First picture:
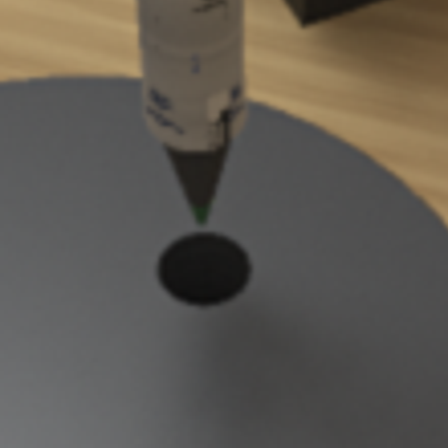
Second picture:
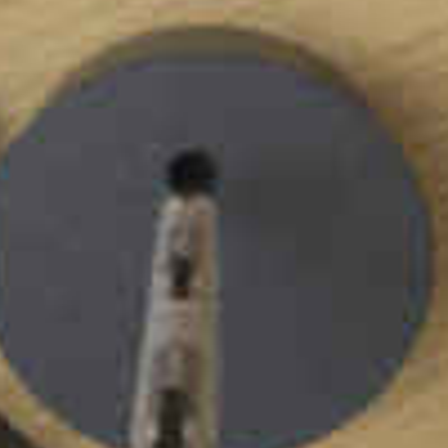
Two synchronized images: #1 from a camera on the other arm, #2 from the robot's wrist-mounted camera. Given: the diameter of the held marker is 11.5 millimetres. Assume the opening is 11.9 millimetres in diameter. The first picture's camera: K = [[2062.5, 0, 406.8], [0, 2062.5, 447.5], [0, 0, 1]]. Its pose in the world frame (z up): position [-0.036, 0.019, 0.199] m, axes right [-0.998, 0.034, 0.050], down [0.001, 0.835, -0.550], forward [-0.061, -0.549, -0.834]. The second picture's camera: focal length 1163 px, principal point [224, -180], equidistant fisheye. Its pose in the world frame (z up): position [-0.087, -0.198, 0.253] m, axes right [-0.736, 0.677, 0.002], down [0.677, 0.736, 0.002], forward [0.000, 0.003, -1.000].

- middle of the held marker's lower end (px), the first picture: [201, 222]
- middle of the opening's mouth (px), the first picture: [204, 269]
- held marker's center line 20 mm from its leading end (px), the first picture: [195, 110]
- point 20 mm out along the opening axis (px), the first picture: [198, 162]
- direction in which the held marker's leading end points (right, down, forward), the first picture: [-0.05, 0.54, 0.84]
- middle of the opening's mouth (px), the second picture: [192, 175]
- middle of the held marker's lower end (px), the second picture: [190, 187]
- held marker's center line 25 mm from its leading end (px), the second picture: [188, 226]
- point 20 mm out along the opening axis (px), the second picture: [189, 203]
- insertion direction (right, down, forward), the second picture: [0.00, 0.00, 1.00]
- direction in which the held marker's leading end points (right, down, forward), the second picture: [-0.01, -0.01, 1.00]
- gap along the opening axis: 0.91 cm
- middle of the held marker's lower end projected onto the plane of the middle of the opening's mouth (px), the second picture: [191, 175]
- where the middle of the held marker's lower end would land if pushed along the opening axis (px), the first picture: [203, 269]

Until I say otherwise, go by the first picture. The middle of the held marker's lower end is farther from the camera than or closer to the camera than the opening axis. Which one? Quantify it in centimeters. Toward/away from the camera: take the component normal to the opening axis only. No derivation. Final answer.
0.00 cm
